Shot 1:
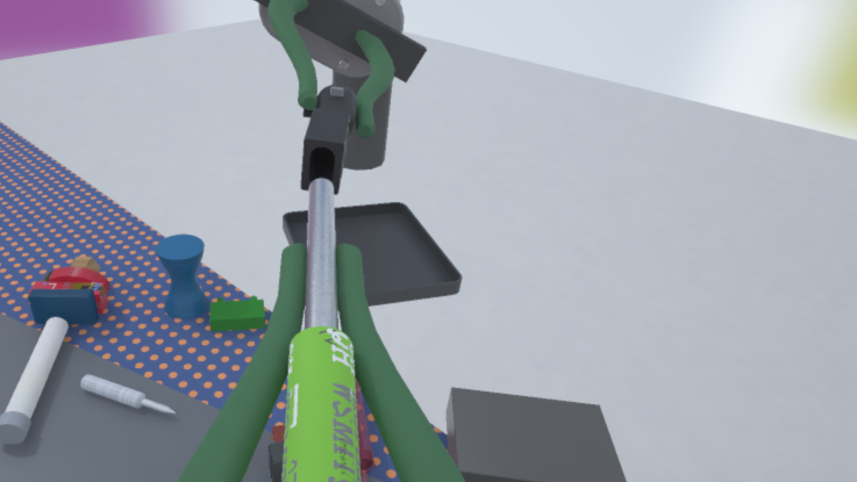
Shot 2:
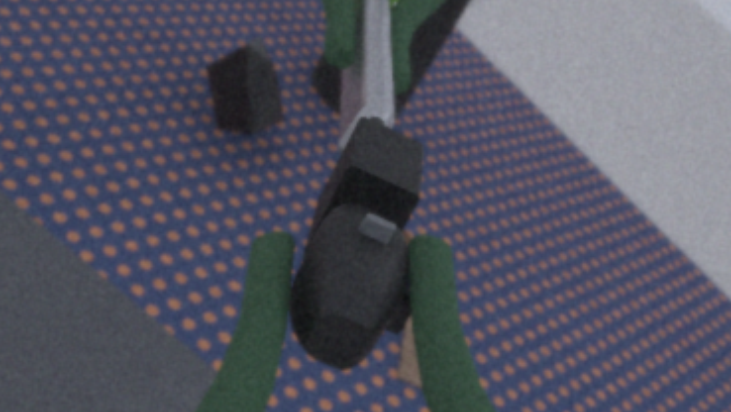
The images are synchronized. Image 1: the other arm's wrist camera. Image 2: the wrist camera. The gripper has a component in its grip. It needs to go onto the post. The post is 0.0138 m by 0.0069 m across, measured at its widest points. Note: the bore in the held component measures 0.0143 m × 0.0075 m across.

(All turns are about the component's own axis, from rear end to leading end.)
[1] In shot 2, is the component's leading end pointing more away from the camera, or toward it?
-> away
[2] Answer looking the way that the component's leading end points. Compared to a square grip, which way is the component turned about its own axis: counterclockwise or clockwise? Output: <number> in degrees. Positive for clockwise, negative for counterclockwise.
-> 23
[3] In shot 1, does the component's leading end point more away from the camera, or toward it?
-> toward
